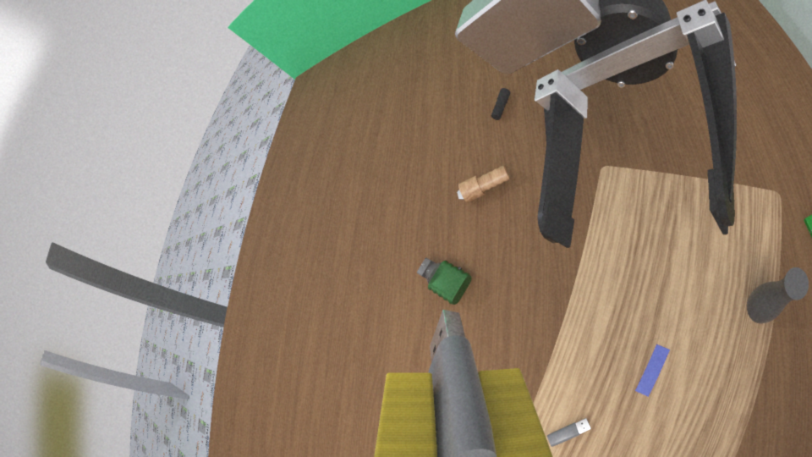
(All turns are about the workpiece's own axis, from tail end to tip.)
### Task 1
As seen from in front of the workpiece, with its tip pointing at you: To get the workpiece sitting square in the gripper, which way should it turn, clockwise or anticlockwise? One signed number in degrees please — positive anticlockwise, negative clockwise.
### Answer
-14

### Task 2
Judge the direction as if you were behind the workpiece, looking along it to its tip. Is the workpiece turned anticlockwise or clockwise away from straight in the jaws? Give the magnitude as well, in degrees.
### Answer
14° clockwise
